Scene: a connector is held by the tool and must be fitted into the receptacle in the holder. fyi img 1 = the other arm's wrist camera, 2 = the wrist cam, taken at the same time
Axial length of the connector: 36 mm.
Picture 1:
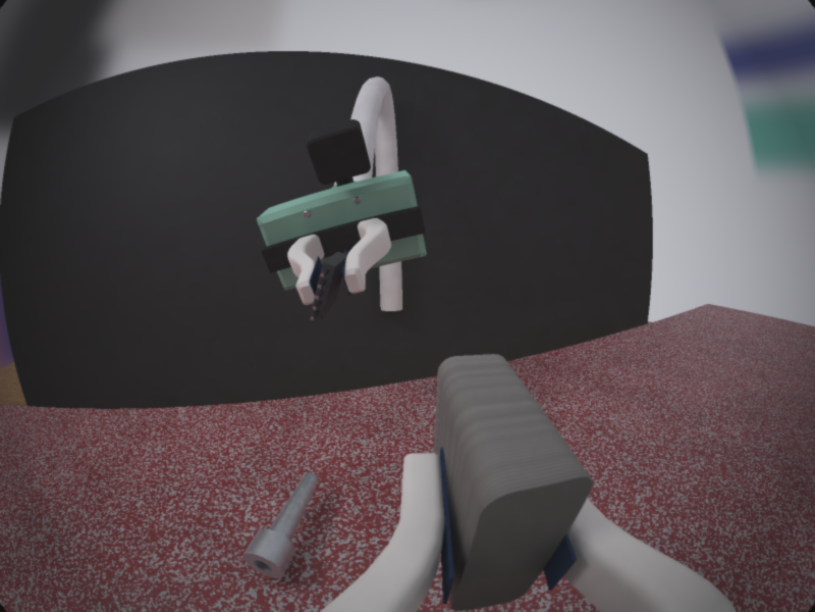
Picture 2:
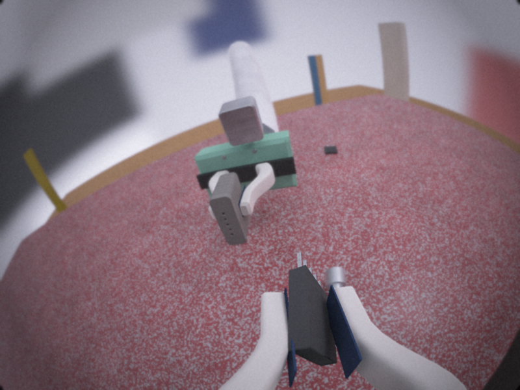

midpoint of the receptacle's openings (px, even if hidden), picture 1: (469, 437)
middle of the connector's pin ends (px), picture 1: (316, 297)
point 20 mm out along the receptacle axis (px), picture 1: (454, 396)
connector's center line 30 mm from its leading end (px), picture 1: (333, 279)
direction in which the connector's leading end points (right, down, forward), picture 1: [-0.02, 0.33, -0.94]
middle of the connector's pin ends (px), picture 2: (310, 268)
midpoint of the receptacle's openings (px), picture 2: (227, 224)
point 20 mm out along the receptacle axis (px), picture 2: (223, 243)
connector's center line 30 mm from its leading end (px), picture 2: (315, 340)
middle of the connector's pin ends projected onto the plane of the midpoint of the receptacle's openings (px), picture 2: (291, 187)
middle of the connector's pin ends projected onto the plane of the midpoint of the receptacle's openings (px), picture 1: (259, 371)

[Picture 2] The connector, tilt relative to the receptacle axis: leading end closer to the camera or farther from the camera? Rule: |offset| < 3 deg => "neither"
neither

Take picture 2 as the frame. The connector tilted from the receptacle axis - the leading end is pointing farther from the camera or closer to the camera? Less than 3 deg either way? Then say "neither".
neither

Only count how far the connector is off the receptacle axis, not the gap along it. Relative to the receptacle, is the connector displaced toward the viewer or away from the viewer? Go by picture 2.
Toward the viewer

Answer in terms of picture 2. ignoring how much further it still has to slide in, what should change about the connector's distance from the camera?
make it farther

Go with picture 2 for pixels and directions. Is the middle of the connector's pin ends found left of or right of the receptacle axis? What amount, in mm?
right, 43.3 mm

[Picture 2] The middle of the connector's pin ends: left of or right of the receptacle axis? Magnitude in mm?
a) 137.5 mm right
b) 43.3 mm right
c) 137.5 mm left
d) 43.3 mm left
b

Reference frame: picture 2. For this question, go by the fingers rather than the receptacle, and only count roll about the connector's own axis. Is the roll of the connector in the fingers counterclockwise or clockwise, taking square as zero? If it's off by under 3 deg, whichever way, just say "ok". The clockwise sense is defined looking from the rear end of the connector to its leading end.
counterclockwise

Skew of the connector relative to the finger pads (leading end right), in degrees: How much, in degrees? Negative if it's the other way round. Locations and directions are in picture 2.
5

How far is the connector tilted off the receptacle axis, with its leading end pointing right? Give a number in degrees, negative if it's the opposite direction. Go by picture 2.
5

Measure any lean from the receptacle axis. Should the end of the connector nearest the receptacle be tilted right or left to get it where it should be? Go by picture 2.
left

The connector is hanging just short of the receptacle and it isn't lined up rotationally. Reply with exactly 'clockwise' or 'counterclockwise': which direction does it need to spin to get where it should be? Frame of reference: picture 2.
clockwise

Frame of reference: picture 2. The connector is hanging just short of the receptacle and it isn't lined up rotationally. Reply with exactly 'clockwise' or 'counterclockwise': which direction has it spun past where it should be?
counterclockwise

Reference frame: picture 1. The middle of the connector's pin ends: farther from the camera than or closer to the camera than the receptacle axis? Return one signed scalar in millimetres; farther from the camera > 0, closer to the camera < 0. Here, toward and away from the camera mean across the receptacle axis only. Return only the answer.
-13.7
